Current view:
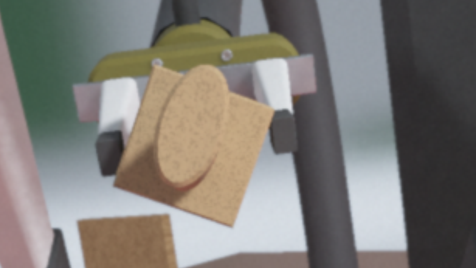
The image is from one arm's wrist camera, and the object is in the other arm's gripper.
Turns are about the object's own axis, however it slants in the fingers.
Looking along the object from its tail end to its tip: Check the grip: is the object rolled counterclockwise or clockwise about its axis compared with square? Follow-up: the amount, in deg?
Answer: 27° counterclockwise
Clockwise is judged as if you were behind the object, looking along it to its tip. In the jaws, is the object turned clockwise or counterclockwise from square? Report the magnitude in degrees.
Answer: 27° counterclockwise
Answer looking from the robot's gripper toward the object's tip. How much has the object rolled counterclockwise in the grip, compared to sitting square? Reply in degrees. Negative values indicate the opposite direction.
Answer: 27
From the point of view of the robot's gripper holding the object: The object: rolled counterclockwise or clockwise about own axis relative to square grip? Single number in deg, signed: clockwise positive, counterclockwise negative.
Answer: -27
